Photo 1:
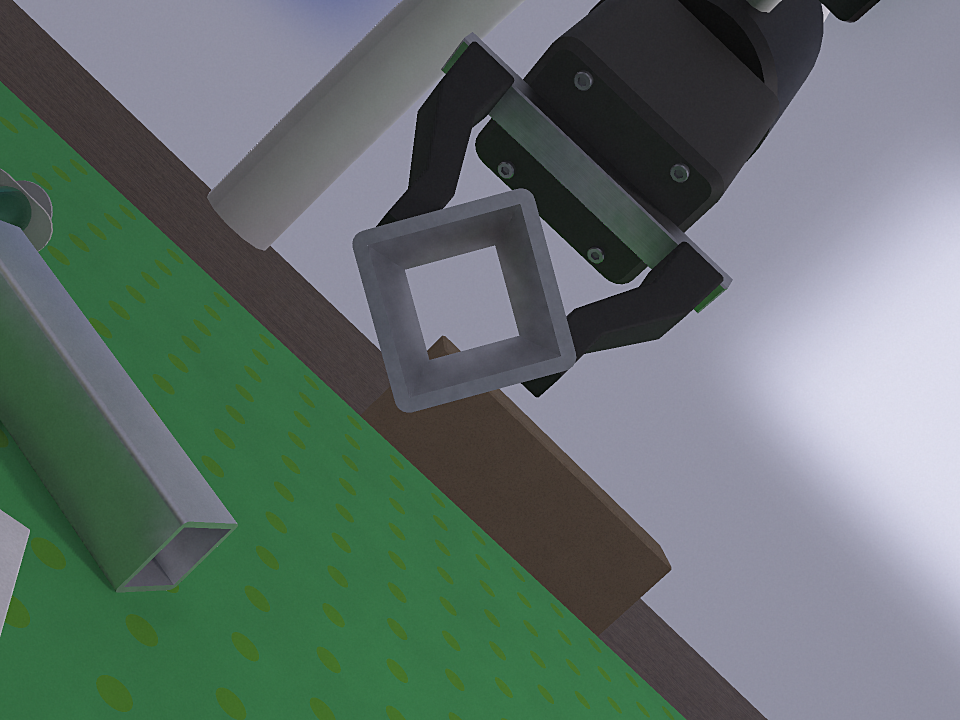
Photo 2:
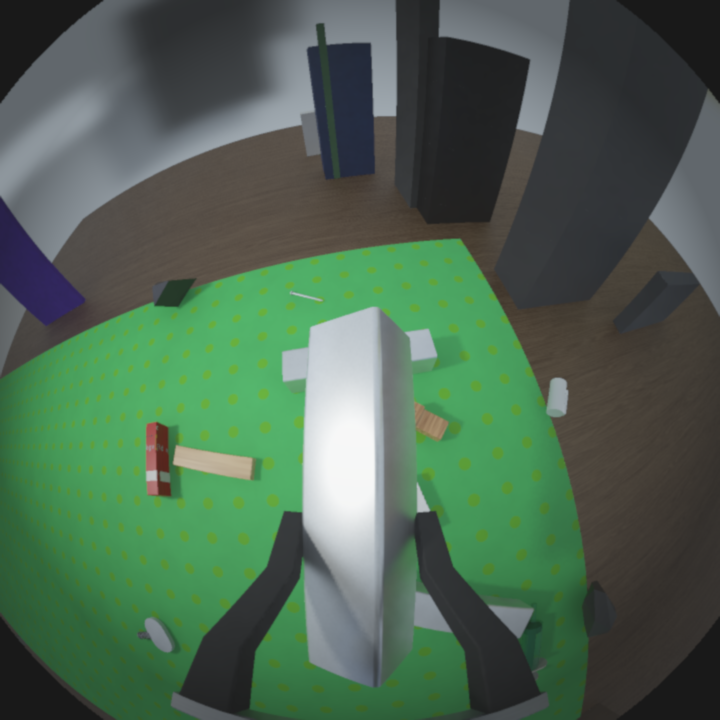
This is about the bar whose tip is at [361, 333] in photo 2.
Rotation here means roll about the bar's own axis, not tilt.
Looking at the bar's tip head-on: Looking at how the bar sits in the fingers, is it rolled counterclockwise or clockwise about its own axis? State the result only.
clockwise
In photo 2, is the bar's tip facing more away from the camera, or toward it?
away
